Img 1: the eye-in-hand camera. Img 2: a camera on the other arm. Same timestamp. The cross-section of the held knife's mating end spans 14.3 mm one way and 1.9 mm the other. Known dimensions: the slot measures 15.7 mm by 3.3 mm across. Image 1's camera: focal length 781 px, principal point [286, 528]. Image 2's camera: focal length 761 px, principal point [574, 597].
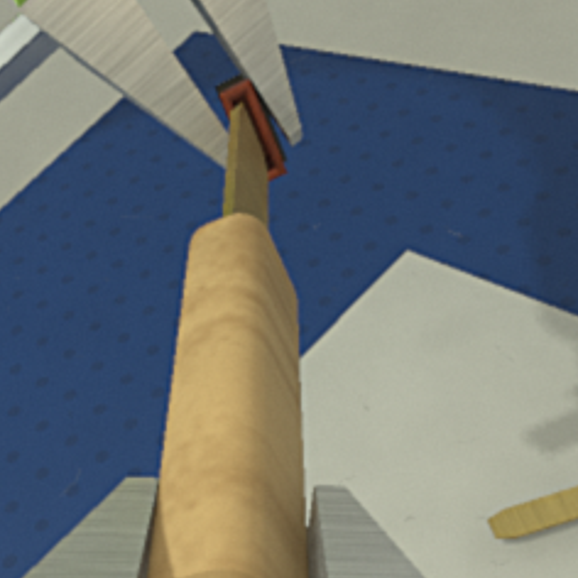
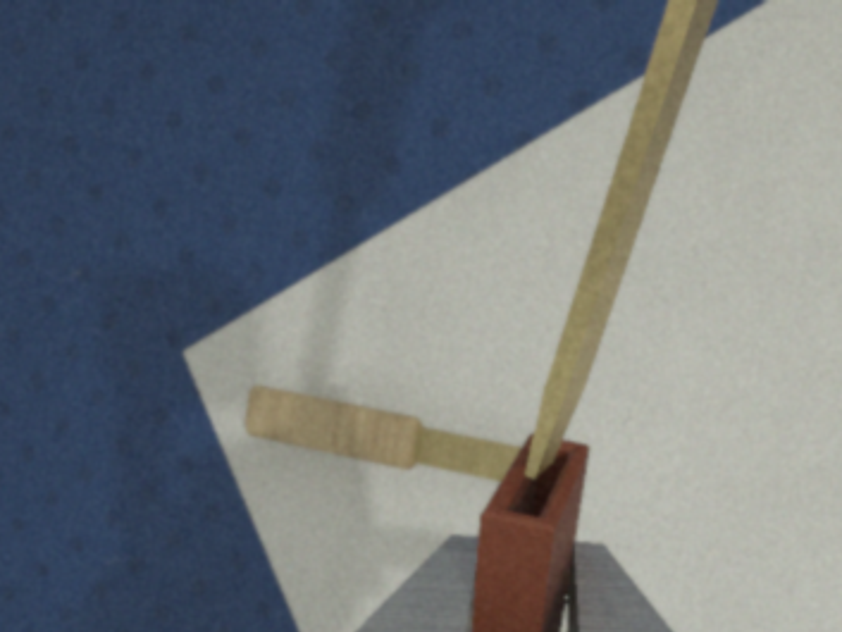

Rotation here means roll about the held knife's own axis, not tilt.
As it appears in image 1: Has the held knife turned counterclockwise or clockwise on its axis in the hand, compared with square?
Counterclockwise
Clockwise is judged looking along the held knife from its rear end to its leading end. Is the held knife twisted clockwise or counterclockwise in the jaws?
Counterclockwise
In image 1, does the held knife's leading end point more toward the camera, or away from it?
Away
